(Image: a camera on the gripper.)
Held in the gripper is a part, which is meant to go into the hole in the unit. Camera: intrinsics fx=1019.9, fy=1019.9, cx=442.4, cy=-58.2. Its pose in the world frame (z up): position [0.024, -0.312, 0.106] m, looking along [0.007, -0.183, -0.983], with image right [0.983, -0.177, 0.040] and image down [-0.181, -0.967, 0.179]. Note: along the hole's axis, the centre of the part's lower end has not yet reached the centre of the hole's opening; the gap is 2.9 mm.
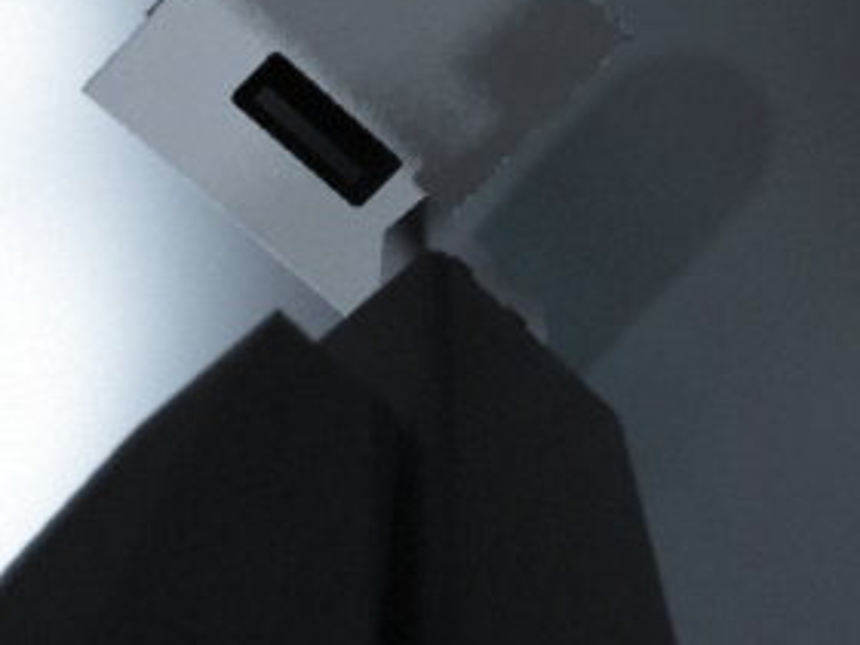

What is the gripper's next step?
Swing the part's back end 5° toward the viewer, pivoting on its leading end. Turn it 3° anticlockwise, as seen from its back end. Move the part 10.6 mm to the left and 8.8 mm toward the viewer. Then slide it straight in.

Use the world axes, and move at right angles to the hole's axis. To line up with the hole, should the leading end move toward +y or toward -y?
+y

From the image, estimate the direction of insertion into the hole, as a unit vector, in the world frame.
[0.00, 0.00, -1.00]

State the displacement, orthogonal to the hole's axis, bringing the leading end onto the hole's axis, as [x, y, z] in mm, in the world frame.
[-8.5, 10.9, 0.0]

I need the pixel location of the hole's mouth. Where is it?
(317, 131)

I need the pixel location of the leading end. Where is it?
(462, 267)

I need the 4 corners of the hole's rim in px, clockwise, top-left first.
(275, 47), (405, 162), (357, 211), (227, 98)

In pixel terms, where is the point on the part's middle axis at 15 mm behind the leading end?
(471, 417)

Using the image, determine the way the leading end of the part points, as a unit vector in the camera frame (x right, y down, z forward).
[-0.01, -0.26, 0.96]

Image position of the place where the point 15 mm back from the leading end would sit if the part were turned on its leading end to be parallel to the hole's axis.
(478, 397)

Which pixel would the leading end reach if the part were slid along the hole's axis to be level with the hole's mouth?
(460, 247)

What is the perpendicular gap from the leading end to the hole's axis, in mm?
13.8
